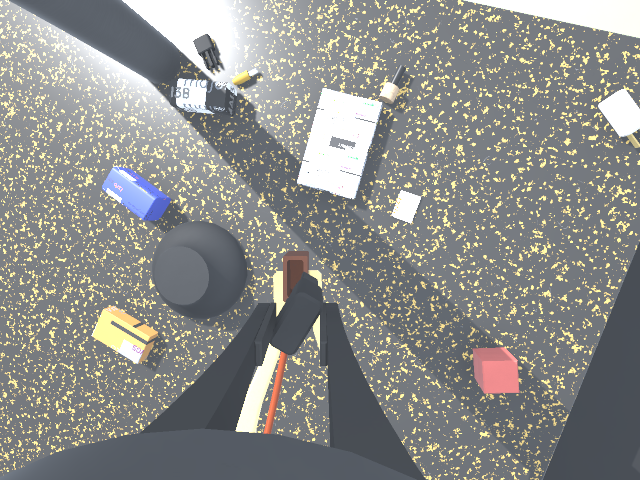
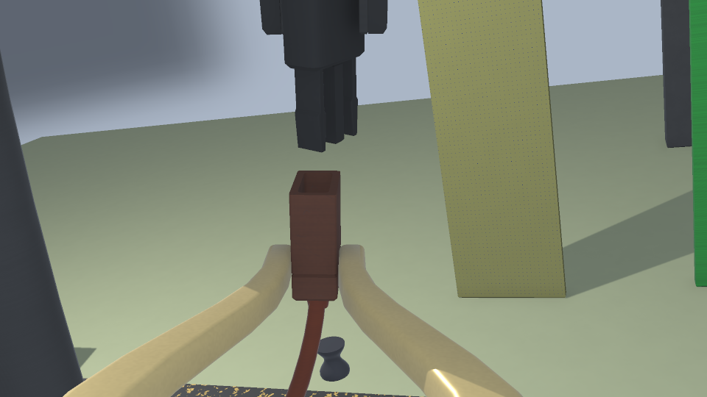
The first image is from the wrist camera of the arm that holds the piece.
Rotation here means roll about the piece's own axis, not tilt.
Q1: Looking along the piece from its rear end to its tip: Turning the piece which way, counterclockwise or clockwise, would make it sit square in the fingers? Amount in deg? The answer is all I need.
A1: counterclockwise, 31°
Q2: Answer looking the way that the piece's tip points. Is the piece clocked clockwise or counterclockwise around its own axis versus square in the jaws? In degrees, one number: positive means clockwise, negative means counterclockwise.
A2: 31
